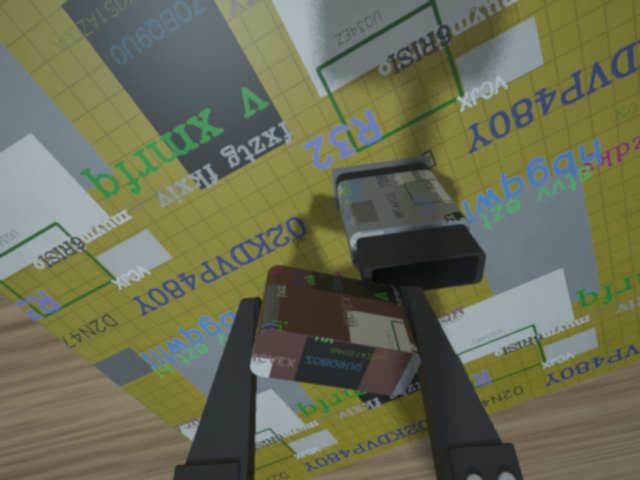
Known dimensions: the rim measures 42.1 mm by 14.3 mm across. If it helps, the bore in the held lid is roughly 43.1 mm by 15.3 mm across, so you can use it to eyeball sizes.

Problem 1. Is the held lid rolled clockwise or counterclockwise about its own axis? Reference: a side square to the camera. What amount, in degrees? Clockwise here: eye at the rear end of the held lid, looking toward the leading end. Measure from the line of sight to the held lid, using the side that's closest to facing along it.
Clockwise, 18 degrees
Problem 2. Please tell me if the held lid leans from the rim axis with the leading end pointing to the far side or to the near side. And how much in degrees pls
Far side, 5 degrees
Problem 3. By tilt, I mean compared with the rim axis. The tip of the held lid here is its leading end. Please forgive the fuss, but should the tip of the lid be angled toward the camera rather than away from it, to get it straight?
Yes
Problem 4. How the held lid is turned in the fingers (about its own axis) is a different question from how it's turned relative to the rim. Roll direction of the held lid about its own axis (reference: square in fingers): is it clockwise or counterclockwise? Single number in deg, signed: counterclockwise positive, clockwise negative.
-18
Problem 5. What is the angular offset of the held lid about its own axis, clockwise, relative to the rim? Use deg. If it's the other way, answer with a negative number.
21
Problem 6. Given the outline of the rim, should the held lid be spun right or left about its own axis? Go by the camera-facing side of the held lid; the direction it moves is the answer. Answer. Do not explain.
Left
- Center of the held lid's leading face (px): (330, 295)
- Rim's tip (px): (424, 276)
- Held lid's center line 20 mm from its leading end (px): (333, 337)
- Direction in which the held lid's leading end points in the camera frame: [-0.02, -0.50, 0.87]
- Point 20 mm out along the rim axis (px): (443, 318)
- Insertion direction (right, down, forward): [-0.07, -0.56, 0.82]
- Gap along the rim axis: 2.0 mm
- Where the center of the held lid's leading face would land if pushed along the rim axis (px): (330, 292)
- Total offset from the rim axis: 33.4 mm
